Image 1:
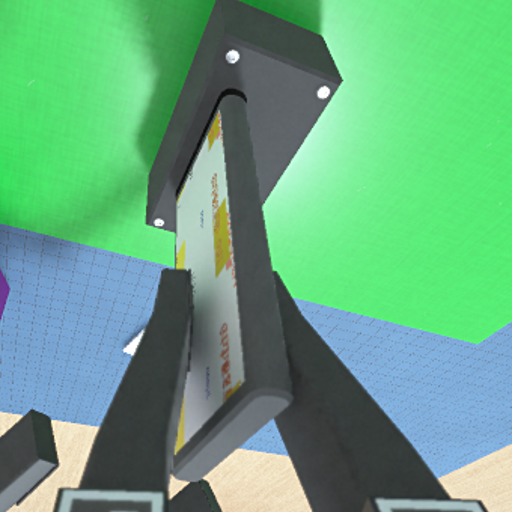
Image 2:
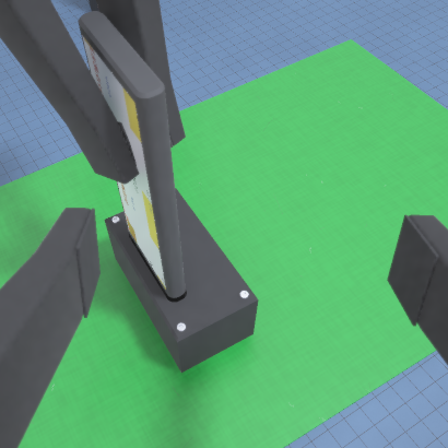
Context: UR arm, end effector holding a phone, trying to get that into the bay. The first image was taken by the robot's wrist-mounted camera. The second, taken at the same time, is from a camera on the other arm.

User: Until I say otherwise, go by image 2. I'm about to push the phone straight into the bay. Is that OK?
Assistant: Yes. It's lined up and straight, so guide it straight in.
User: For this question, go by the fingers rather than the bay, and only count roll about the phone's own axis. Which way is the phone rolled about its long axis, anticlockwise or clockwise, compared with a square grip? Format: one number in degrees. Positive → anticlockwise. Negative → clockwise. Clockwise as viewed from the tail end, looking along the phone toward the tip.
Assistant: -19
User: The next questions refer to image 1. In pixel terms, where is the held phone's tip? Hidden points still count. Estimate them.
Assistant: [207, 156]
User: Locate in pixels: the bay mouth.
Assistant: [207, 152]
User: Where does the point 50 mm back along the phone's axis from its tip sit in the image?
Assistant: [211, 235]
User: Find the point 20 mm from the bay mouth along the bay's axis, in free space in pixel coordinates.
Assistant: [209, 180]
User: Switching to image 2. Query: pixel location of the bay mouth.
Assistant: [156, 262]
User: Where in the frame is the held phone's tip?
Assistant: [155, 259]
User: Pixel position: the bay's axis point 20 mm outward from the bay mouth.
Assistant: [152, 240]
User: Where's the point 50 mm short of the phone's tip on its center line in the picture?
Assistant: [145, 200]
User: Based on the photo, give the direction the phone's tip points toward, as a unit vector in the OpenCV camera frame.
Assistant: [0.06, 0.56, 0.83]
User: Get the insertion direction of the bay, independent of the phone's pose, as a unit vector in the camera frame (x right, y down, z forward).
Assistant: [0.05, 0.56, 0.83]
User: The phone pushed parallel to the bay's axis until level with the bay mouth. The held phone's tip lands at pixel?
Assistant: [156, 262]
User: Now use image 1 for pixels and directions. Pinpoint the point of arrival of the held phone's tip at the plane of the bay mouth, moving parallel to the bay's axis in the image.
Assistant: [207, 152]
